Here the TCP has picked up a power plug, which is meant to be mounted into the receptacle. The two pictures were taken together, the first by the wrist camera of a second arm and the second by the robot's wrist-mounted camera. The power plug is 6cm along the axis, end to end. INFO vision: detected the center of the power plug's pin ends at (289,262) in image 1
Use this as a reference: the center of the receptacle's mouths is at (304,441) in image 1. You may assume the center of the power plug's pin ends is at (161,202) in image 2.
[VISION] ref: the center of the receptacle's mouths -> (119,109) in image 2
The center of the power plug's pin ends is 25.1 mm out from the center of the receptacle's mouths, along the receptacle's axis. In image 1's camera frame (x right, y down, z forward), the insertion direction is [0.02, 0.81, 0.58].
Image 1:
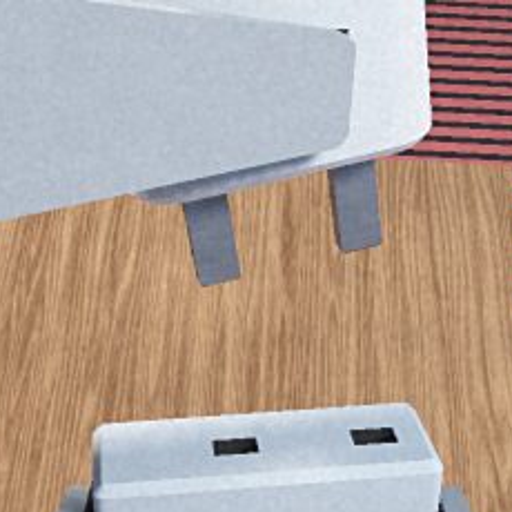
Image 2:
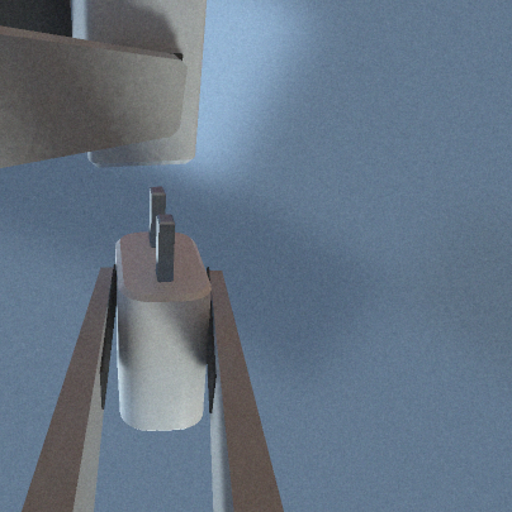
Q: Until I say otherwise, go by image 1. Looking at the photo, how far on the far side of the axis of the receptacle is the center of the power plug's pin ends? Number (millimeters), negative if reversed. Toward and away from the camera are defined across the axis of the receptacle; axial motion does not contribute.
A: +10.7
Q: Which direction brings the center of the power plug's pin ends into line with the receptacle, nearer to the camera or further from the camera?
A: nearer
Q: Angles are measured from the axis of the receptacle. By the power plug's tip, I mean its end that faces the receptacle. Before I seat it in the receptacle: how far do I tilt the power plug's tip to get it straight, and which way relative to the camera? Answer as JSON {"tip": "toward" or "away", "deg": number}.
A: {"tip": "toward", "deg": 2}
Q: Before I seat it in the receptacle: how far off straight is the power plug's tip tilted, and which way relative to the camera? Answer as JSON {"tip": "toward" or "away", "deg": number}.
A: {"tip": "away", "deg": 2}
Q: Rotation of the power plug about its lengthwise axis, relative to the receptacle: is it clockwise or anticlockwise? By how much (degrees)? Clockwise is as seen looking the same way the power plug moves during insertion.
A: anticlockwise, 5°
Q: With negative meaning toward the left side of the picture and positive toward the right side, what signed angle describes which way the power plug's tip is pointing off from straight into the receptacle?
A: +8°
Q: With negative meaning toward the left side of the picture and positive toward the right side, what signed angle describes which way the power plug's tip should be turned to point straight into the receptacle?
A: -8°
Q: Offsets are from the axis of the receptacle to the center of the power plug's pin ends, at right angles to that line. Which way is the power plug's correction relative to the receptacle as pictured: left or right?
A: Right
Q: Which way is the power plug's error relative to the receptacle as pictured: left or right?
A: Left
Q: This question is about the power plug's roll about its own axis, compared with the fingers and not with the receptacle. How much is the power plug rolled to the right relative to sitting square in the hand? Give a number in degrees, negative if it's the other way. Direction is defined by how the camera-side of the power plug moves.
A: -6
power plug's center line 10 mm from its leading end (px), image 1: (280,199)
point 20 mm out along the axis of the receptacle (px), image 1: (307,324)
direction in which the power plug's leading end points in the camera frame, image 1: [0.16, 0.79, 0.60]
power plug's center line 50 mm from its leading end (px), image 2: (157,360)
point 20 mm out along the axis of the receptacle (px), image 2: (119,185)
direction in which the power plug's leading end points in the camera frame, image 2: [0.01, -0.88, -0.47]
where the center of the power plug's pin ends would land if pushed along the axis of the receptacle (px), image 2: (165,109)
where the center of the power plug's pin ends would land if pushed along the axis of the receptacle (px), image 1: (288,407)
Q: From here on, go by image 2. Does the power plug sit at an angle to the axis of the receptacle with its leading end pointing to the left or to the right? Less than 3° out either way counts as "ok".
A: ok
